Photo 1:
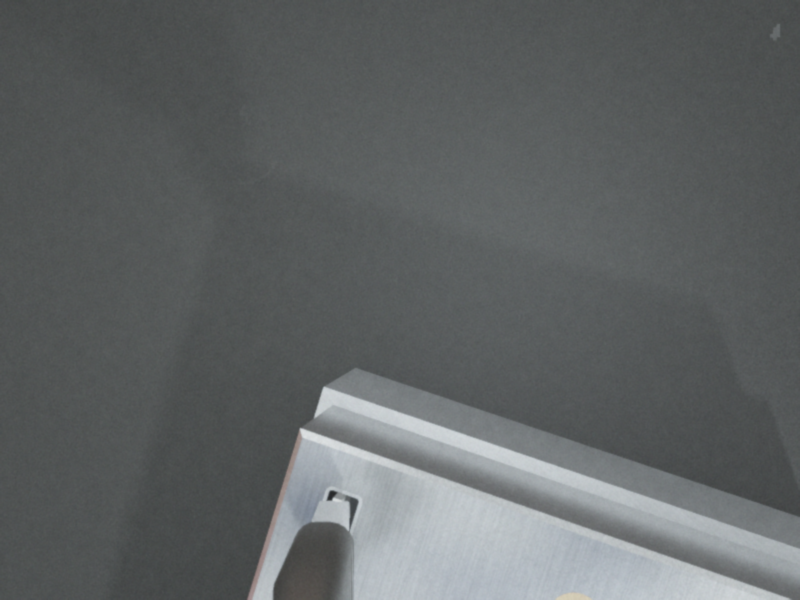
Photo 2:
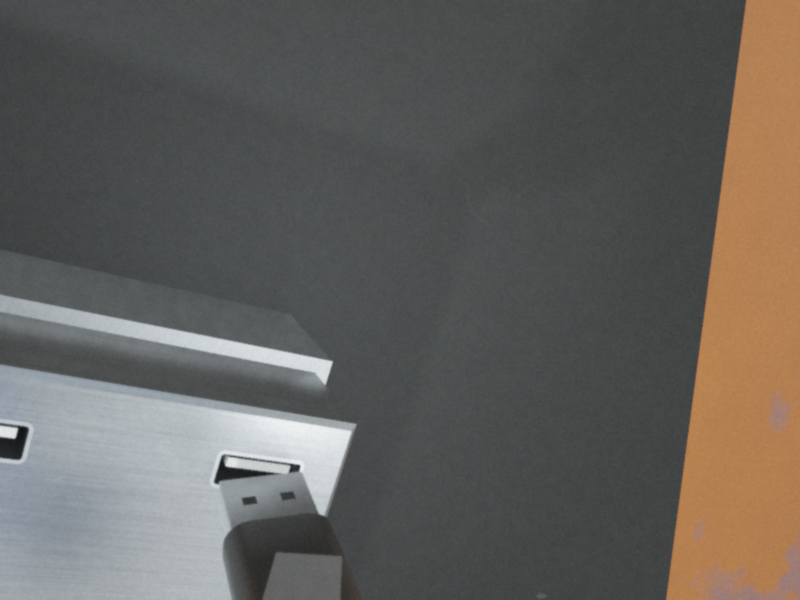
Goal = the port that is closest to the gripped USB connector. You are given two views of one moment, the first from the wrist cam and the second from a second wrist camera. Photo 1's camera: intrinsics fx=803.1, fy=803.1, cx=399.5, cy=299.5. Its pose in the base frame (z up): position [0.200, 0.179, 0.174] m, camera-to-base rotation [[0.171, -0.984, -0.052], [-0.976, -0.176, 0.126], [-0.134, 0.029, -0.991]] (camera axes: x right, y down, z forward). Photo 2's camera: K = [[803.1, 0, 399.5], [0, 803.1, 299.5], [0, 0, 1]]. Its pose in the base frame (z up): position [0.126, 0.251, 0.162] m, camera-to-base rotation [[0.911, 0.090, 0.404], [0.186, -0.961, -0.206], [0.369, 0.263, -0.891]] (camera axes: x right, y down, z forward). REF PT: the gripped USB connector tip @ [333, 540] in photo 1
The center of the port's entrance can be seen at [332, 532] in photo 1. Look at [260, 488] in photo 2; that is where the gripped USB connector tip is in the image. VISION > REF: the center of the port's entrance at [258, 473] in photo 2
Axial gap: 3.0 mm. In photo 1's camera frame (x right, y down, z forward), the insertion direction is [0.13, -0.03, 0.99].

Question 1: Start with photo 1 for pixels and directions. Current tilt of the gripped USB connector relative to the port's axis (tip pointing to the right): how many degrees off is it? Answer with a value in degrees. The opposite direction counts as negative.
-6
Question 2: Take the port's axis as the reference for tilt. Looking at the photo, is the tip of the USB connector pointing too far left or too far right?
It's pointing too far left.
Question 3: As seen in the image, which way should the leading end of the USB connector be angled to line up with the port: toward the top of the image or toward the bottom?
bottom
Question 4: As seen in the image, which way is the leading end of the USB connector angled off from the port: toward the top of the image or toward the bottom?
top
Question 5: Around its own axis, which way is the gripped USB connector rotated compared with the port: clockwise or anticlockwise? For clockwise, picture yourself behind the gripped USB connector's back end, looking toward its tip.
Anticlockwise
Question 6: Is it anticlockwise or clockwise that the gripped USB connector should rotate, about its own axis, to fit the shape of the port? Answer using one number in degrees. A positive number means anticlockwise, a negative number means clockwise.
-16
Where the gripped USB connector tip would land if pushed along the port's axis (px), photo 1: [338, 533]
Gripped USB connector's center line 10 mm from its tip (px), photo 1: [325, 566]
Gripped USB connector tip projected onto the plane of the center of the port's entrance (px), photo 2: [256, 479]
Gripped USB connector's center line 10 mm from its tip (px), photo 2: [274, 531]
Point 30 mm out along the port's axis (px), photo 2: [313, 593]
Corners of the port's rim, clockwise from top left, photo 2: [221, 453], [301, 464], [292, 493], [212, 484]
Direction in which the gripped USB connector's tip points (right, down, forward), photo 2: [-0.33, -0.36, 0.87]
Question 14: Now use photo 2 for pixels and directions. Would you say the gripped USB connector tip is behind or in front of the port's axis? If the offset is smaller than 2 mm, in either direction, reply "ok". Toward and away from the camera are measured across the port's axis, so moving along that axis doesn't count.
ok
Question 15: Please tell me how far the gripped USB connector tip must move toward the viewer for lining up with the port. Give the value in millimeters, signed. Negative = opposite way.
0.7
